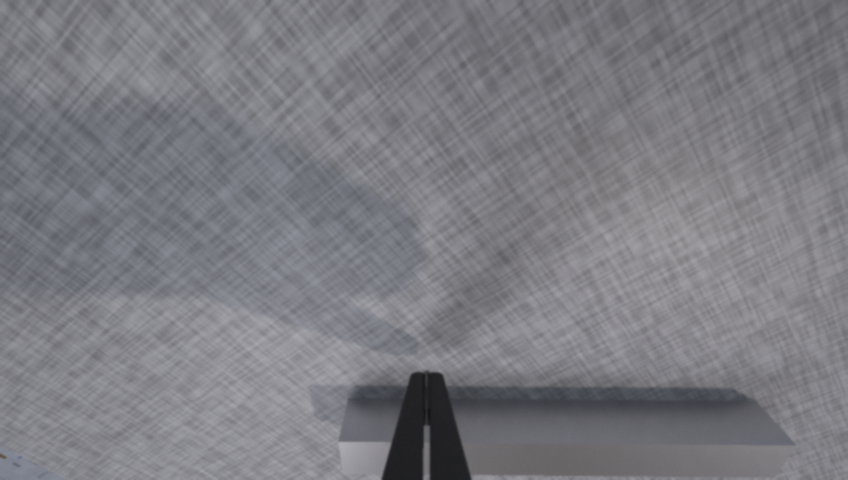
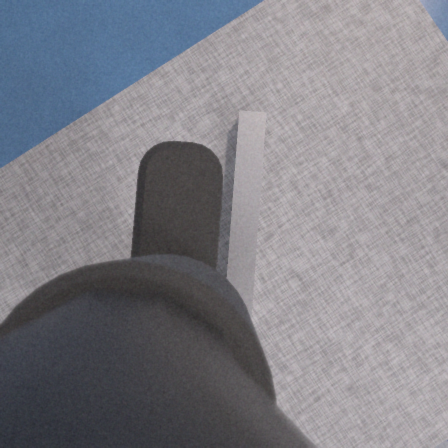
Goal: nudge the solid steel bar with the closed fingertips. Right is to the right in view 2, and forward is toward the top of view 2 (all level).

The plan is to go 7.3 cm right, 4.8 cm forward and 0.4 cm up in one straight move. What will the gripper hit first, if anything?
The solid steel bar
